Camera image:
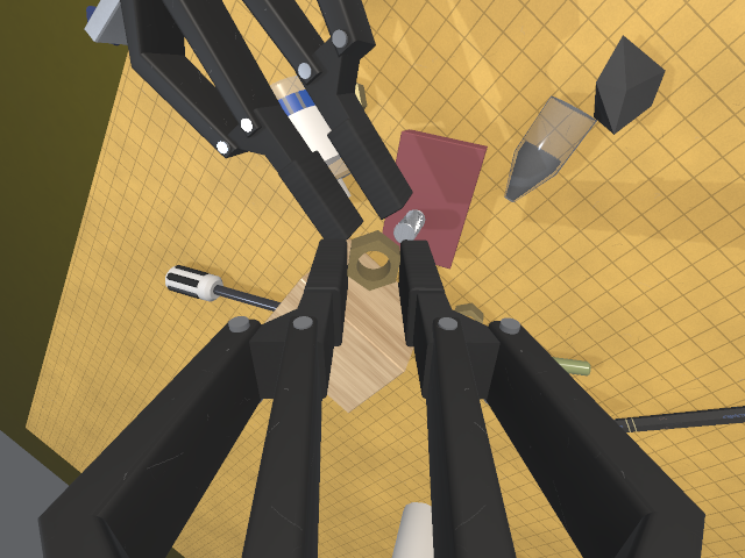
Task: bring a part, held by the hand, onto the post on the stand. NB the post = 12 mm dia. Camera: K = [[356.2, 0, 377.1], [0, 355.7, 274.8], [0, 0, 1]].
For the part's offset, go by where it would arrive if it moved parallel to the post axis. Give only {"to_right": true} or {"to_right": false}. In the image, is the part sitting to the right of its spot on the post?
{"to_right": false}
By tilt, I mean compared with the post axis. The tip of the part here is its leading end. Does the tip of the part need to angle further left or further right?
Further right
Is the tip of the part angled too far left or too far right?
Too far left
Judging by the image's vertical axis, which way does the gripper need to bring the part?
Down
